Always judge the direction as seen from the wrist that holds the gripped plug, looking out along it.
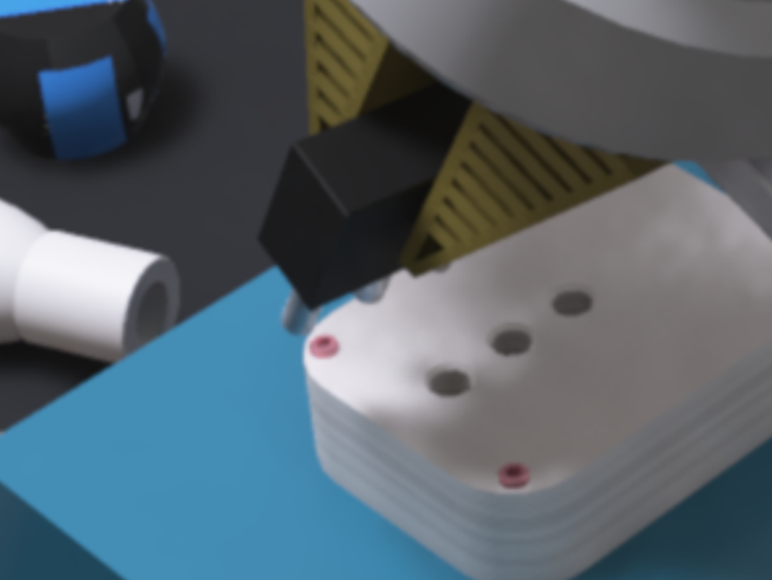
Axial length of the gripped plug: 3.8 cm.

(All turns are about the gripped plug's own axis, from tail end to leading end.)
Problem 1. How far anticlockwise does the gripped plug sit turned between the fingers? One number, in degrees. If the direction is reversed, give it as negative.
-7
